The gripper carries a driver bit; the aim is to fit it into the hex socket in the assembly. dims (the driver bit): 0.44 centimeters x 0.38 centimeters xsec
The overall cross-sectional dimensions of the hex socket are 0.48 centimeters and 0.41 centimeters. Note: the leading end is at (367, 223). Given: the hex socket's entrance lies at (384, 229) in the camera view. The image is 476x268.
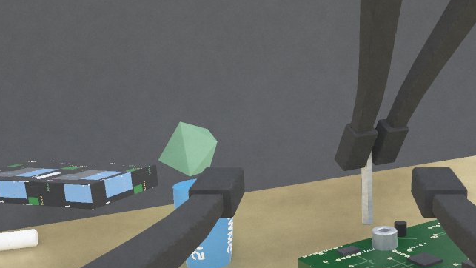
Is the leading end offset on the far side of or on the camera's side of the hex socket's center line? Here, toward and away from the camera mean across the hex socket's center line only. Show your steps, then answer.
Leading end at (367, 223), hex socket at (384, 229)
Gap along the axis ≈ 0.2 mm
Pushed straight in, it lands at (367, 223)
Its miss has a component of 5.8 px away from the camera
Scale that way ≈ 0.85 px/mm
Offset = 5.8 / 0.85 = 6.8 mm
=> far side
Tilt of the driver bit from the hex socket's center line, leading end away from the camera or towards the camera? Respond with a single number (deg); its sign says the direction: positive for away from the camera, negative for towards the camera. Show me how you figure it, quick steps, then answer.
Leading end at (367, 223)
20 mm back along its center line: (366, 171)
If it were straight, that would be at (366, 171)
The difference has a component of 0.1 px towards the camera
At about 0.57 px/mm, that's 0.1 / 0.57 = 0.2 mm
Its rear end leans asin(0.2 / 20) = 1° that way, so its leading end points away from the camera
=> 1
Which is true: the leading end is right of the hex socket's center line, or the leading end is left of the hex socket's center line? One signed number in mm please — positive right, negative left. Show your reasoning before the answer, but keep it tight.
Leading end at (367, 223), hex socket at (384, 229)
Gap along the axis ≈ 0.2 mm
Pushed straight in, it lands at (367, 223)
Its miss has a component of 16.6 px left
Scale that way ≈ 2.71 px/mm
Offset = 16.6 / 2.71 = 6.1 mm
=> -6.1
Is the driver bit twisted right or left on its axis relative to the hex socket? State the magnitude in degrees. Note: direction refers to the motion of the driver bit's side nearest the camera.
Can't tell exactly from this view: somewhere between 31° left and 9° right. I'd look again from closer, or from another side.
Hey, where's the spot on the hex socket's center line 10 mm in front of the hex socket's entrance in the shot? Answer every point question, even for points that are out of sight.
(383, 203)
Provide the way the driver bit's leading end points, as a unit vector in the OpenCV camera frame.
[0.04, 0.98, 0.21]
